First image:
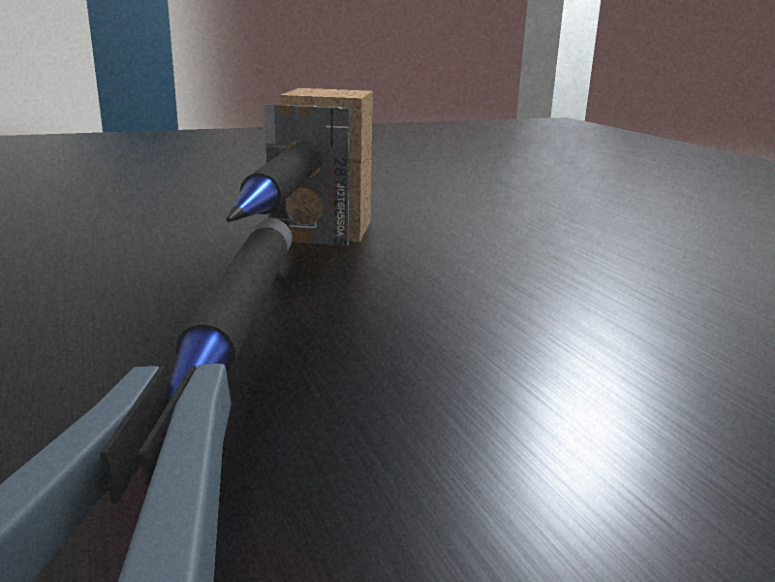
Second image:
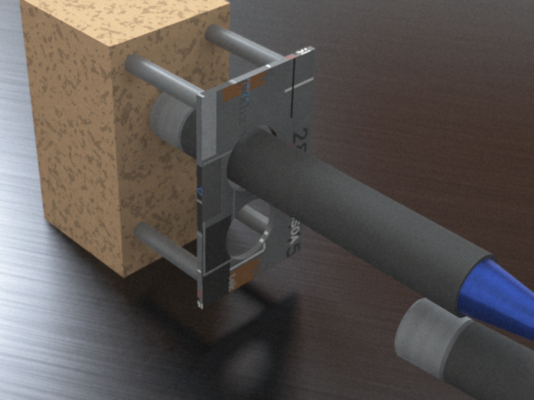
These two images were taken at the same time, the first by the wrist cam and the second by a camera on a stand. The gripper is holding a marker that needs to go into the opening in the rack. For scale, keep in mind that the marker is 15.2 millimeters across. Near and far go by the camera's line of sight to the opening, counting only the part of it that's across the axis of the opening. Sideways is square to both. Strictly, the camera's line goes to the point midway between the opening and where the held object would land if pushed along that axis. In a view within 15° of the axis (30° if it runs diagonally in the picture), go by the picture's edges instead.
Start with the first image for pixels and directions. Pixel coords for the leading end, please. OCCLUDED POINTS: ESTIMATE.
[272, 236]

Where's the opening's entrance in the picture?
[303, 206]

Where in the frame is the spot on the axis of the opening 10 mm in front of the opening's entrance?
[298, 212]

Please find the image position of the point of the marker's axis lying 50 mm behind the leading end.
[246, 282]

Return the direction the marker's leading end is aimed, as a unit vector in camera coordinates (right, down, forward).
[0.02, -0.37, 0.93]

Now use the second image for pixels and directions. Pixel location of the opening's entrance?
[250, 229]

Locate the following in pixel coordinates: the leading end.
[410, 325]

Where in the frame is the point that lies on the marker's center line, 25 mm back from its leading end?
[507, 376]

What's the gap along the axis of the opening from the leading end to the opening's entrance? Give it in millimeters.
53 mm

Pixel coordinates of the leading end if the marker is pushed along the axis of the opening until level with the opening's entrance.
[250, 224]

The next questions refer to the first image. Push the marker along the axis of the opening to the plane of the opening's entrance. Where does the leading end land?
[303, 203]

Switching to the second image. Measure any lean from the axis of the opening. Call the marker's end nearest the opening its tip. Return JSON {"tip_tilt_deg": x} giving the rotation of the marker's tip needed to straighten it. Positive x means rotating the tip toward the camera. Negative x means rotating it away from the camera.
{"tip_tilt_deg": -4}

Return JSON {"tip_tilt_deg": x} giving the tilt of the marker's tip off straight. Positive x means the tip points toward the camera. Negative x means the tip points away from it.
{"tip_tilt_deg": 4}

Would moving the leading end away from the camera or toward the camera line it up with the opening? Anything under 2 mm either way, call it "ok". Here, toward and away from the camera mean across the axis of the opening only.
ok

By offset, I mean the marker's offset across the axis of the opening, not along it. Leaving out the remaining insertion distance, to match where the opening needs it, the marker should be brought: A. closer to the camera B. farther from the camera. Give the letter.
B

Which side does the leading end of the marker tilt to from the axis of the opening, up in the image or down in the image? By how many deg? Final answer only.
down, 4°

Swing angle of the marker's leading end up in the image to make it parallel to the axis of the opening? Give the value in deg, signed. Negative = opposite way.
+4
